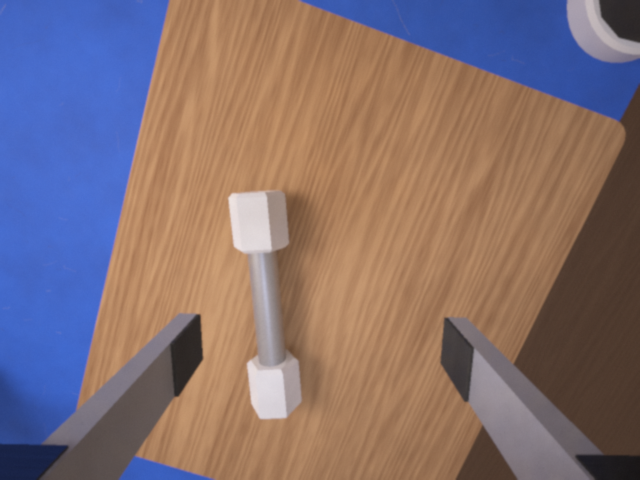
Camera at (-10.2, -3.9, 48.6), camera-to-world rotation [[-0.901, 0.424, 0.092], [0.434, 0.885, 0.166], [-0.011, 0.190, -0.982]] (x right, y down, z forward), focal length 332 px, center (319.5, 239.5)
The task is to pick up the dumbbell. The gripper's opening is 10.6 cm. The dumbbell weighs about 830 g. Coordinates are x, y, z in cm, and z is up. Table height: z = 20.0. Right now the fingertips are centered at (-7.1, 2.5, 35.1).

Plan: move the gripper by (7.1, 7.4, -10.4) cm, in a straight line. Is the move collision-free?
Yes

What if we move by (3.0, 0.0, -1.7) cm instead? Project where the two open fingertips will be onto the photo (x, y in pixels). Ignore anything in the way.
(162, 344) and (373, 347)

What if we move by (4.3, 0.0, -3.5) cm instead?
(157, 337) and (347, 340)

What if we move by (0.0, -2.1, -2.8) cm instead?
(201, 277) and (407, 280)

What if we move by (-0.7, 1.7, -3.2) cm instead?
(249, 330) and (444, 333)

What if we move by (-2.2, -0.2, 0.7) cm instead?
(239, 319) and (496, 323)

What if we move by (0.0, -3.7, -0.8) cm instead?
(168, 258) and (404, 261)

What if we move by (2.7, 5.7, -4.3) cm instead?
(235, 399) and (410, 402)

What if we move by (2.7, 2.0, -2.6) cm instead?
(195, 364) and (392, 367)
